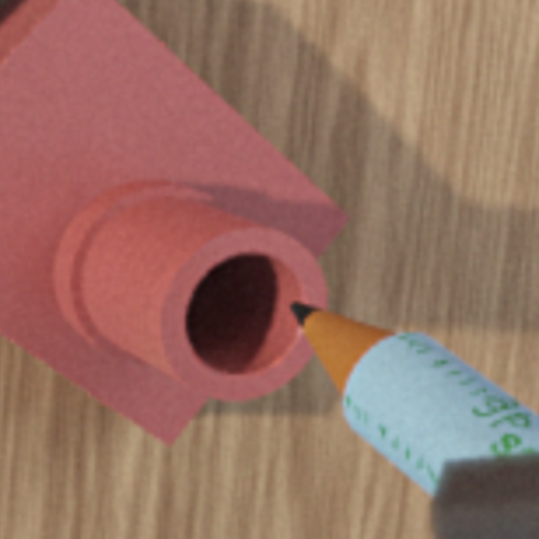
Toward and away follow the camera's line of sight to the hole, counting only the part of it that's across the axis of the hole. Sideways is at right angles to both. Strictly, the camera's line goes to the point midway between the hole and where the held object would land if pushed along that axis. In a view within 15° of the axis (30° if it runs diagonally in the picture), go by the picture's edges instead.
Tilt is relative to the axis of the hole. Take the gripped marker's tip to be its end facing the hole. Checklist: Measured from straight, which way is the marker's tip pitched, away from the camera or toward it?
The tip is pitched 8° toward the camera.
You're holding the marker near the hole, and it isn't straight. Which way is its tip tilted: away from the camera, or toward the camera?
toward
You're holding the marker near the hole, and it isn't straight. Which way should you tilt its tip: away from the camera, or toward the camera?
away
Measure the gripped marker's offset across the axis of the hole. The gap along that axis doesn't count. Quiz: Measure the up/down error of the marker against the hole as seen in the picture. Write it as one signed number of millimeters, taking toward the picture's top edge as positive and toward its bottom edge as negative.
+4.5 mm
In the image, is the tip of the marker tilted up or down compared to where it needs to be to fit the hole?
up
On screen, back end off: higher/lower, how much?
Lower, 9°
